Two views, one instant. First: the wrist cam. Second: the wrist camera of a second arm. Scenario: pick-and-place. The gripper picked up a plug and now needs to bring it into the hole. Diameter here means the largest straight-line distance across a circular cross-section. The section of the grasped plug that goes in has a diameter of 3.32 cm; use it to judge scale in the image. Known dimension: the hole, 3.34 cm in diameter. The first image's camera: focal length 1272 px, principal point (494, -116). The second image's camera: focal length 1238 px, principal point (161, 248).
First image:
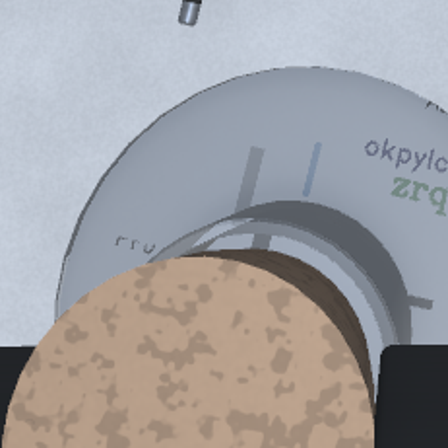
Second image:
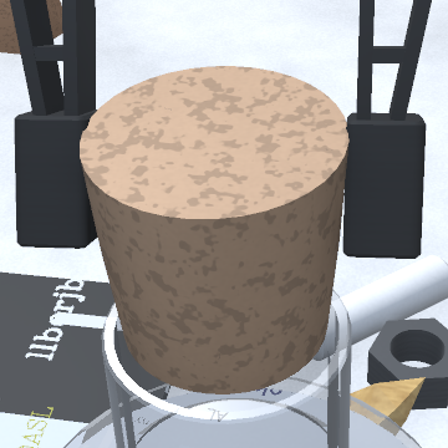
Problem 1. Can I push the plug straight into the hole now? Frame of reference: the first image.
Yes. It's lined up and straight, so slide it straight in.
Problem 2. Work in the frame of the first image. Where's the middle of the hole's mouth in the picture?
(248, 376)
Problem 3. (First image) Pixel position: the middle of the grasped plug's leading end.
(245, 378)
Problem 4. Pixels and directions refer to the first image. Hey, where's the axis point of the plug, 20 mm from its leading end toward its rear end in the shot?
(214, 417)
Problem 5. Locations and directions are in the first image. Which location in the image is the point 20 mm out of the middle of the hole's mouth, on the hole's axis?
(216, 414)
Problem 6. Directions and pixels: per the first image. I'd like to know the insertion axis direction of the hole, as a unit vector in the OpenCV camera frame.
[-0.02, 0.18, 0.98]
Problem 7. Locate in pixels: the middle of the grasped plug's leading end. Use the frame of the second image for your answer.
(225, 320)
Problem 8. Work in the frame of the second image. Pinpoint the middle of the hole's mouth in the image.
(225, 328)
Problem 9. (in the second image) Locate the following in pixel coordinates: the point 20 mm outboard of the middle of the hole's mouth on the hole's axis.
(219, 223)
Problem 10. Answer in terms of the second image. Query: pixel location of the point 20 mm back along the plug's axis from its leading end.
(218, 213)
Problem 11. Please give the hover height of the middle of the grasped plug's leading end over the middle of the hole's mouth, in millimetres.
1.8
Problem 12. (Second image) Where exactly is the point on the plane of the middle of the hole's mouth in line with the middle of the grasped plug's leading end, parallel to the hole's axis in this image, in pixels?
(225, 329)
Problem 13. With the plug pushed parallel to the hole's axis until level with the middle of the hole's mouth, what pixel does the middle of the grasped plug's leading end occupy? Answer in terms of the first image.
(248, 375)
